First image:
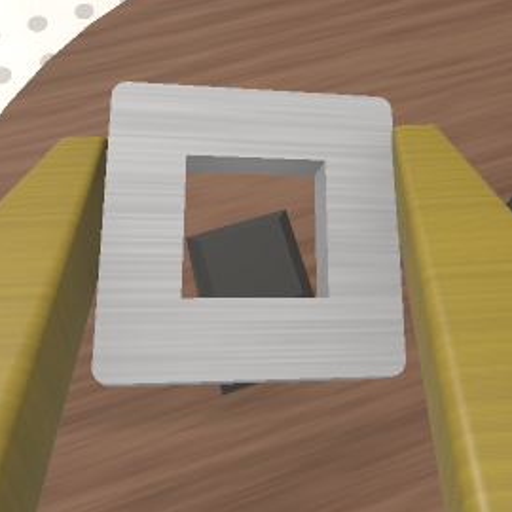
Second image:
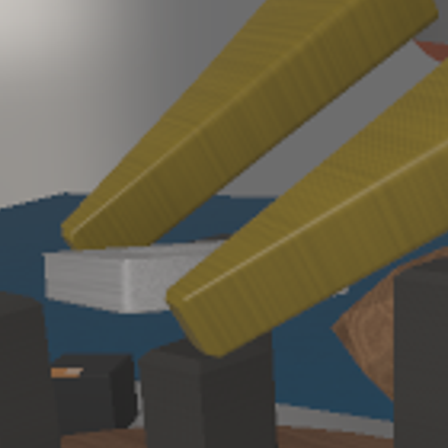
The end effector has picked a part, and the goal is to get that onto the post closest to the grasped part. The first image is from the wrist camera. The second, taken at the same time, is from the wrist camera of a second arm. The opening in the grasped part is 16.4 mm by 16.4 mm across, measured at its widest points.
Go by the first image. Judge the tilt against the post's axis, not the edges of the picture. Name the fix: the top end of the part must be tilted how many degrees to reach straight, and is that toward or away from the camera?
5.3 degrees away from the camera

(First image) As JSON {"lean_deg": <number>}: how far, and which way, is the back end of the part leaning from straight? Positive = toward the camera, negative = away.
{"lean_deg": 5.3}

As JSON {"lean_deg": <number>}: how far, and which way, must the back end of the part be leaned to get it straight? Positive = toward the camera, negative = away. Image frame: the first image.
{"lean_deg": -5.3}

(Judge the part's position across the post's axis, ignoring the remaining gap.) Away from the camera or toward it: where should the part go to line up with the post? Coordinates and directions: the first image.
Toward it

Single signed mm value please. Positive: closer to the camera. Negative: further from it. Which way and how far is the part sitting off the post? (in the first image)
-1.4

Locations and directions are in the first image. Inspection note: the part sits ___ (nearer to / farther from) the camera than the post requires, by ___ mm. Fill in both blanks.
Farther from, 1.4 mm

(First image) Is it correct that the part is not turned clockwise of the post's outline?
No

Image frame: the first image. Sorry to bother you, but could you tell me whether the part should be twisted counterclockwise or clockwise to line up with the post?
Counterclockwise

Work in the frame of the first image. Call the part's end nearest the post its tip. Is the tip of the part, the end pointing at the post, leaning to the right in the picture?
No
